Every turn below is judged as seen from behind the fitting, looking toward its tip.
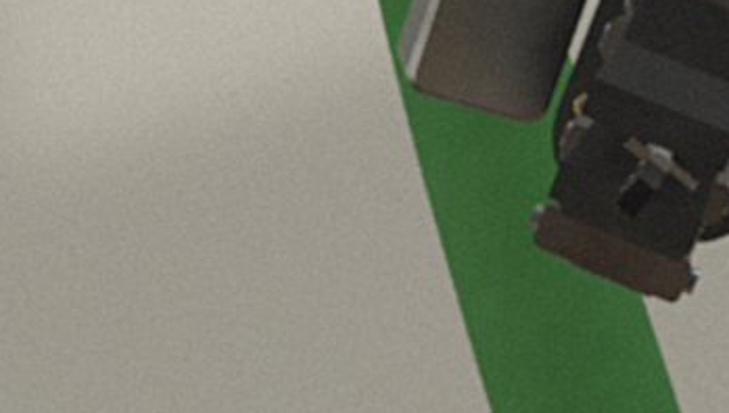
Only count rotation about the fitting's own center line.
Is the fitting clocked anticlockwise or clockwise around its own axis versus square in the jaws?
Anticlockwise

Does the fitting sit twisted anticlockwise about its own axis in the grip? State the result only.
Yes

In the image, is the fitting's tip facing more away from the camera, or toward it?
Toward
